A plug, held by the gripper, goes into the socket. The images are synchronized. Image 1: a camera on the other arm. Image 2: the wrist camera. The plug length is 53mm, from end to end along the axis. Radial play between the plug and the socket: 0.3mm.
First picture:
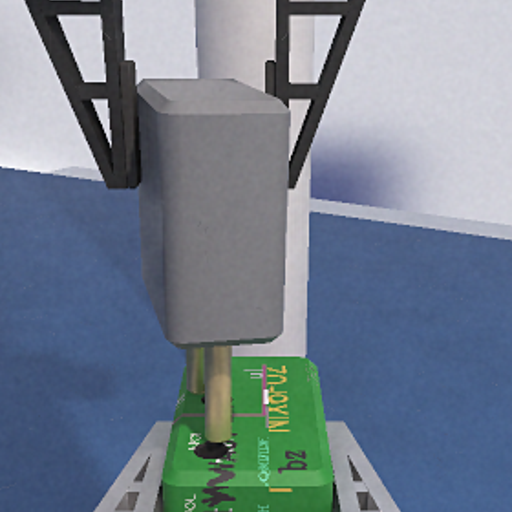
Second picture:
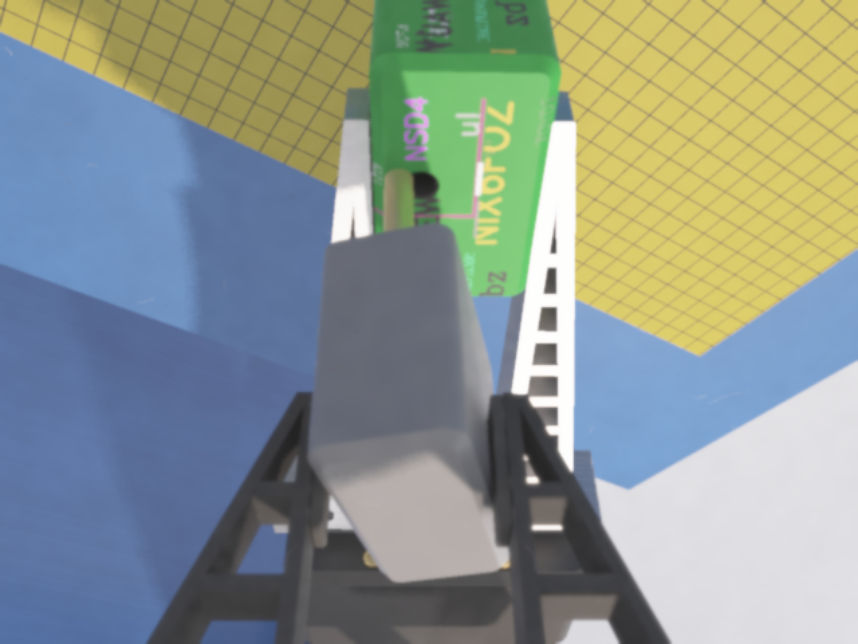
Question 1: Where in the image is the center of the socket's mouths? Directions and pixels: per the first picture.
(214, 423)

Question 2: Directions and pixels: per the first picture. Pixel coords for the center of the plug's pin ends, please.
(207, 413)

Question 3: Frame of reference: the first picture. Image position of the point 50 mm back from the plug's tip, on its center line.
(204, 109)

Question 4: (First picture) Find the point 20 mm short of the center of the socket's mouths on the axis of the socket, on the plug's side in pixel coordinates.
(211, 313)

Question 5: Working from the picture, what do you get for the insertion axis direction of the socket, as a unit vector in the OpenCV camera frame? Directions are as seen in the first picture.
[0.00, 0.89, 0.45]

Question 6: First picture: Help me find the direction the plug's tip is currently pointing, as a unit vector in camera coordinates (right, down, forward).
[-0.02, 0.89, 0.45]

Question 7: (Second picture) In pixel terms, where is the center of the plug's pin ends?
(413, 222)

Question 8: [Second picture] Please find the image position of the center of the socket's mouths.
(420, 230)

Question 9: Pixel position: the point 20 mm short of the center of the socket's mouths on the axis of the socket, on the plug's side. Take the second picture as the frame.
(420, 322)

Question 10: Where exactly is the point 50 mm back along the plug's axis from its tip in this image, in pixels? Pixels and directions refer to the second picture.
(419, 502)

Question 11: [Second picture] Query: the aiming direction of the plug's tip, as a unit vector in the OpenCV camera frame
[-0.03, -0.76, 0.65]

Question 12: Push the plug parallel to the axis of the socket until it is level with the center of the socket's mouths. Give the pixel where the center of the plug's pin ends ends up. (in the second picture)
(413, 219)

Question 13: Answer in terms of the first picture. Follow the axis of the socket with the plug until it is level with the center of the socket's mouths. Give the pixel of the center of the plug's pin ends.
(207, 417)

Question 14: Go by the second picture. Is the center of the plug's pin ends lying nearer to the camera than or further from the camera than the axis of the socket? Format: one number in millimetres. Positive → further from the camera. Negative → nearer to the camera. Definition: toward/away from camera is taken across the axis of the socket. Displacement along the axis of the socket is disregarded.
-2

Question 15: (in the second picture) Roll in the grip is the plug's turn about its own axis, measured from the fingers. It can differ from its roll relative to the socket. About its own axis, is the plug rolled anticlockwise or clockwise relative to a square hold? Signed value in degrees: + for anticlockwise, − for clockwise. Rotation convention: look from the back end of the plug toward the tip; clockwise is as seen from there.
13.6

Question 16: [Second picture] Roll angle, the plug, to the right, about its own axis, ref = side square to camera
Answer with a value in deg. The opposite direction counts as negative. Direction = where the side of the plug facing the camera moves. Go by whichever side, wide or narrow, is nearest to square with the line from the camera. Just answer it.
-12.4

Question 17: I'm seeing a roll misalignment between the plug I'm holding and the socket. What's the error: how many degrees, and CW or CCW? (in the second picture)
13.6° CCW

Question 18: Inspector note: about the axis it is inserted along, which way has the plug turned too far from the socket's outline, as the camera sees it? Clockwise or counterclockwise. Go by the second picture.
counterclockwise

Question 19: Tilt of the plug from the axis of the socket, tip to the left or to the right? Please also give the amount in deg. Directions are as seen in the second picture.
Left, 1.2°

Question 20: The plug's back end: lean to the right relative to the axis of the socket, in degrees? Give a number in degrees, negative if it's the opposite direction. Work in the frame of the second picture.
1.2

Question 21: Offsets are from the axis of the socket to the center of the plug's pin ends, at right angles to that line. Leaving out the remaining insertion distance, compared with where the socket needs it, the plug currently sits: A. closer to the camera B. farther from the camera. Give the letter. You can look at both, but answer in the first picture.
B

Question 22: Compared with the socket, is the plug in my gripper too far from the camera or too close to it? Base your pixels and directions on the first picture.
It's too far from the camera.
